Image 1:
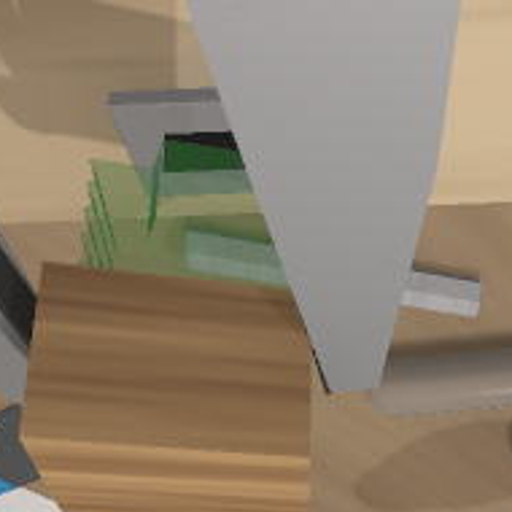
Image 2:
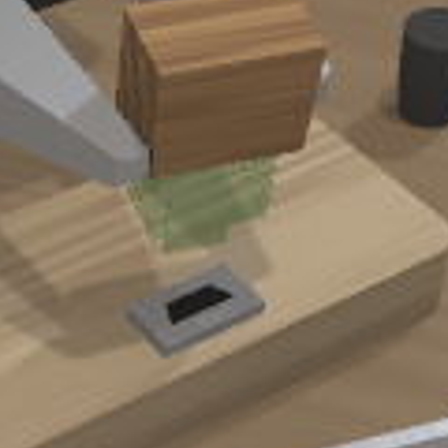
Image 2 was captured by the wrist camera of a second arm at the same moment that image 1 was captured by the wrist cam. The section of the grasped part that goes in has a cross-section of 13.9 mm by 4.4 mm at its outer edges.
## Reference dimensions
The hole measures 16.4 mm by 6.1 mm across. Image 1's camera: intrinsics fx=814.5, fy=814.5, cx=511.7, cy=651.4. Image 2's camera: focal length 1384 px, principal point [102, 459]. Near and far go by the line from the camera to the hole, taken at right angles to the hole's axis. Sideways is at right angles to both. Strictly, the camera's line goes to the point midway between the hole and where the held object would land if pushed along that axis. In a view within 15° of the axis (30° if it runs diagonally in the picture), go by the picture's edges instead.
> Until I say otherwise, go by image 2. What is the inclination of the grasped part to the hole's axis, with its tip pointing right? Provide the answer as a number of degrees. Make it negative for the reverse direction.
-5
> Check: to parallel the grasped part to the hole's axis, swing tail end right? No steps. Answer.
no
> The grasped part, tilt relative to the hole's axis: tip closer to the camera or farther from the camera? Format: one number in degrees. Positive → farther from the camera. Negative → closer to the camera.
6
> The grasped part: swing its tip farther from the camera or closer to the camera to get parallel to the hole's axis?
closer
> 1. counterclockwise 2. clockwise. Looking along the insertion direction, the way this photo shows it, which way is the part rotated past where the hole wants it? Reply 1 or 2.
2
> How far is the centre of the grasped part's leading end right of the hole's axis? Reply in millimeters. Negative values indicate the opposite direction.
-2
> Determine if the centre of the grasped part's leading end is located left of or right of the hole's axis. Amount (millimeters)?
left, 2 mm
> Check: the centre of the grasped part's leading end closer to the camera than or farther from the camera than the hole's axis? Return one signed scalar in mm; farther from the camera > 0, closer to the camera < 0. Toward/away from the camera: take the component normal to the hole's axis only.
6
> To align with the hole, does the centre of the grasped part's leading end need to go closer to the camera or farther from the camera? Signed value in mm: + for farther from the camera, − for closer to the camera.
-6
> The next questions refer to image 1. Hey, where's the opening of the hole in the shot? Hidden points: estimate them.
[207, 151]
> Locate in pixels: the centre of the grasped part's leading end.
[202, 157]
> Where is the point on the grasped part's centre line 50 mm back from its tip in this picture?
[182, 461]
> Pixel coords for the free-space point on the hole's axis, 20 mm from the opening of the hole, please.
[193, 239]
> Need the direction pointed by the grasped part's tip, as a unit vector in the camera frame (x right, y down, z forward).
[-0.06, -0.95, 0.30]
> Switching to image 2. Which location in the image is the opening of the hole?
[195, 302]
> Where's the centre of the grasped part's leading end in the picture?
[190, 241]
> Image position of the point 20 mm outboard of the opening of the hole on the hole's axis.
[199, 227]
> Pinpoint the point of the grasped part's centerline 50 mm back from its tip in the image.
[222, 44]
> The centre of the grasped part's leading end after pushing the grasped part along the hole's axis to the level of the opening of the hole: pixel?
[188, 281]
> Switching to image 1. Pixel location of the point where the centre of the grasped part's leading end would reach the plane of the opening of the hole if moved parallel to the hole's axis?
[210, 111]
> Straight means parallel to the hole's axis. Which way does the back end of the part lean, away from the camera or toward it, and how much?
Away from the camera, 7 degrees.
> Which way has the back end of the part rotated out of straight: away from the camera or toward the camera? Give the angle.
Away from the camera, 7°
